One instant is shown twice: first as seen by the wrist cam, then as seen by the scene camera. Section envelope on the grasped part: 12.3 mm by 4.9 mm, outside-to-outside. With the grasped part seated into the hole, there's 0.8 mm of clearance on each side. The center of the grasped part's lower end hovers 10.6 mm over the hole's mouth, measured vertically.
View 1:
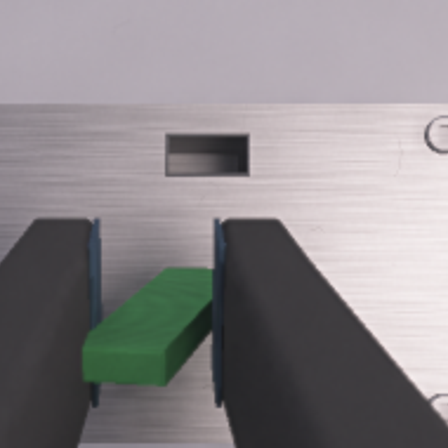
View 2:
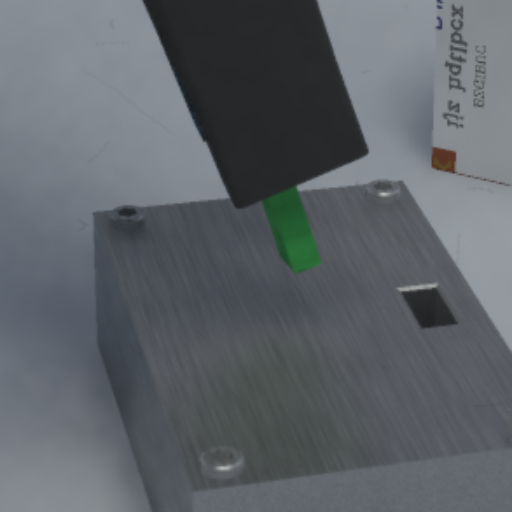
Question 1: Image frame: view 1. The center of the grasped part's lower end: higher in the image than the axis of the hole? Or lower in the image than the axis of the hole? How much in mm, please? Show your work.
Tip at [203, 281], hole at [207, 154]
Gap along the axis ≈ 10.6 mm
Pushed straight in, it lands at [201, 283]
Its miss has a component of 128.3 px toward the bottom of the picture
Scale that way ≈ 5.69 px/mm
Offset = 128.3 / 5.69 = 22.5 mm
=> Lower, 22.5 mm

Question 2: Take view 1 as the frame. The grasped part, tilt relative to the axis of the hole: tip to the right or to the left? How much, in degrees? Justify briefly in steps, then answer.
Tip at [203, 281]
30 mm back along its center line: [154, 331]
If it were straight, that would be at [211, 276]
The difference has a component of 57.3 px to the left
At about 7.06 px/mm, that's 57.3 / 7.06 = 8.1 mm
Its top leans asin(8.1 / 30) = 16° that way, so its tip points to the right
=> Right, 16°

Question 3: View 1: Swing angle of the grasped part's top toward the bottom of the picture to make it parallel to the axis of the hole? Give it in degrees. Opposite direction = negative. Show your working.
Tip at [203, 281]
30 mm back along its center line: [154, 331]
If it were straight, that would be at [211, 276]
The difference has a component of 54.5 px toward the bottom of the picture
At about 7.06 px/mm, that's 54.5 / 7.06 = 7.7 mm
Its top leans asin(7.7 / 30) = 15° that way, so its tip points toward the top of the picture
=> -15
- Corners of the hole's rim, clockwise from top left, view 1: [168, 136], [247, 136], [247, 173], [168, 173]
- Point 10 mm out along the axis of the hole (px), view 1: [210, 146]
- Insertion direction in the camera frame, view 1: [0.00, 0.00, 1.00]
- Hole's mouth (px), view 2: [429, 305]
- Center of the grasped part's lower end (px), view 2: [301, 262]
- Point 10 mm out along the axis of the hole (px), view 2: [431, 254]
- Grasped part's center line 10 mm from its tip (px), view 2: [283, 207]
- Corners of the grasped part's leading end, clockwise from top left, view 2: [284, 259], [306, 251], [319, 265], [297, 273]
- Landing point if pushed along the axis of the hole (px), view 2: [301, 317]
